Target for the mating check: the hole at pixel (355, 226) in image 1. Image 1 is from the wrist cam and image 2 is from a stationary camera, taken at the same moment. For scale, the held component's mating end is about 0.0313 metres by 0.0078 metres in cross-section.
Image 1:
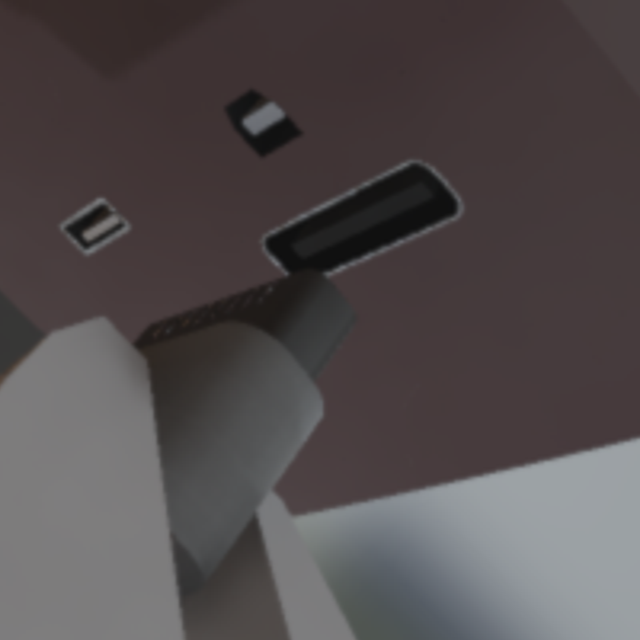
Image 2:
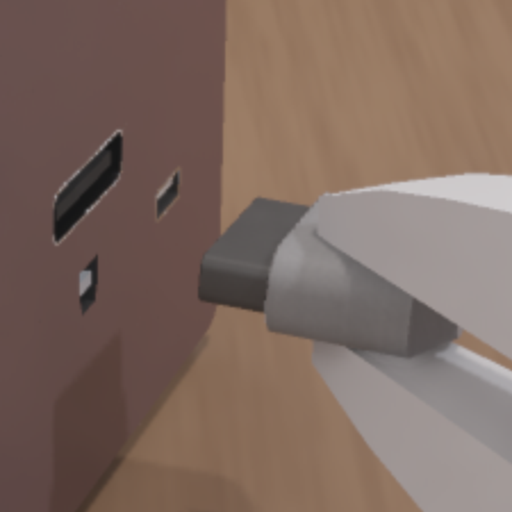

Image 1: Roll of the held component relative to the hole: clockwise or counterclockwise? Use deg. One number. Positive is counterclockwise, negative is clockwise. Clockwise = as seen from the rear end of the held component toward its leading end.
-4
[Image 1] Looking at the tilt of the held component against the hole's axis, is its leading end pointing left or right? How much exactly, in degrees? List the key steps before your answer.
Leading end at x=245, y=324
10 mm back along its center line: x=195, y=387
If it were straight, that would be at x=198, y=390
The difference has a component of 3.9 px left
At about 9.77 px/mm, that's 3.9 / 9.77 = 0.4 mm
Its rear end leans asin(0.4 / 10) = 2° that way, so its leading end points right
Final answer: 2 degrees right
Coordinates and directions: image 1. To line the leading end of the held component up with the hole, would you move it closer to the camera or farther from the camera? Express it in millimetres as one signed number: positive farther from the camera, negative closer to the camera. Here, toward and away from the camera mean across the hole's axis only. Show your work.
Image 1: leading end at x=245, y=324, hole at x=355, y=226
Image 2: leading end at x=228, y=247, hole at x=89, y=185
Let g be the gap along the axis, d the offset away from image 1's camera, and s the offset to the right in image 1
s ≈ -4.1 mm
In image 1 it looks 15.1 mm out along the axis: 0.77 g + 0.64 d + 0.01 s = 15.1
In image 2 it looks 6.3 mm across the axis (down is positive): -0.69 d - 0.72 s = 6.3
Solving: g = 23.7 mm, d = -4.9 mm
Final answer: 4.9
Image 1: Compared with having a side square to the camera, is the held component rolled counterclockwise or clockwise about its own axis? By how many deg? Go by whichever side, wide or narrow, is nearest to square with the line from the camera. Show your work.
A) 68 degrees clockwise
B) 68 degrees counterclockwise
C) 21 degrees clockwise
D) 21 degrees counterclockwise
Across its leading end, its midline runs from x=222, y=297 to x=267, y=350
Square to the camera, that would run from x=216, y=301 to x=273, y=346
So it's rolled about 21° clockwise
Final answer: C
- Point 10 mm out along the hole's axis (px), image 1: x=319, y=281
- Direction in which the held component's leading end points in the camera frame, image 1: [0.54, -0.62, 0.57]
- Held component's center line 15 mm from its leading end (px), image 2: x=322, y=264
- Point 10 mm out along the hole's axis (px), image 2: x=149, y=194
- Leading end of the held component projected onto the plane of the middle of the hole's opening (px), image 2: x=82, y=225
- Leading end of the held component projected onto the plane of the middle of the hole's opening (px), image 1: x=342, y=185
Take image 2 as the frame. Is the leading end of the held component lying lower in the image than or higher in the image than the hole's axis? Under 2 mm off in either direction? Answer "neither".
Lower
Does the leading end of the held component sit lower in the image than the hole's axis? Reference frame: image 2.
Yes
